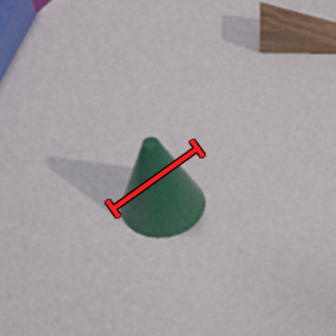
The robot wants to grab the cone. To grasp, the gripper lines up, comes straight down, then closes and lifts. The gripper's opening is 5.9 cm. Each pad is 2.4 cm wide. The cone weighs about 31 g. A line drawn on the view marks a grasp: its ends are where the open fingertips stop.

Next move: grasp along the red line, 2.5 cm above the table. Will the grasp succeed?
Yes.
